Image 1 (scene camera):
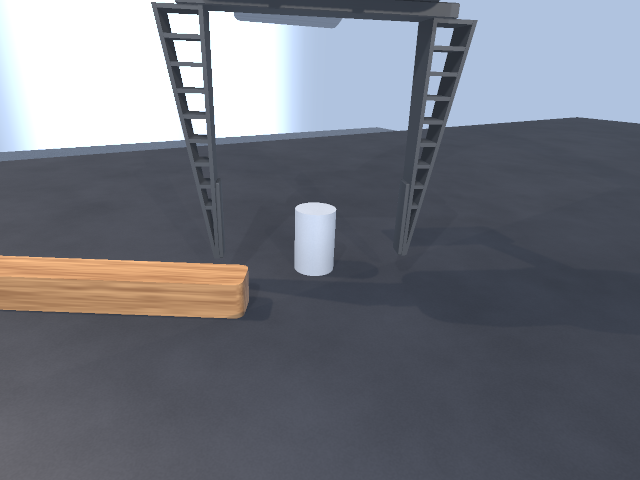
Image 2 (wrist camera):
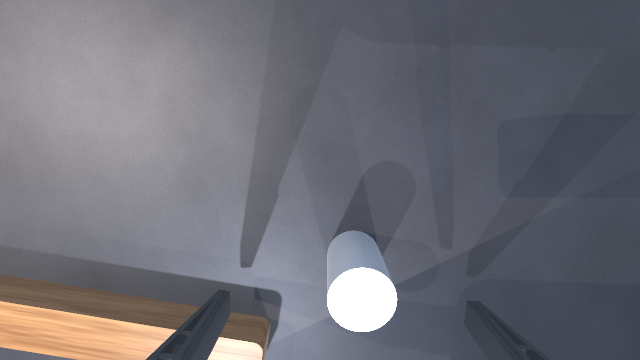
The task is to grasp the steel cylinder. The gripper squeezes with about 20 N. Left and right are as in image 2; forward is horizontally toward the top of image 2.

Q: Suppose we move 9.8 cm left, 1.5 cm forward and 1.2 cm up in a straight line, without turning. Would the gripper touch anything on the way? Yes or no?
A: Yes
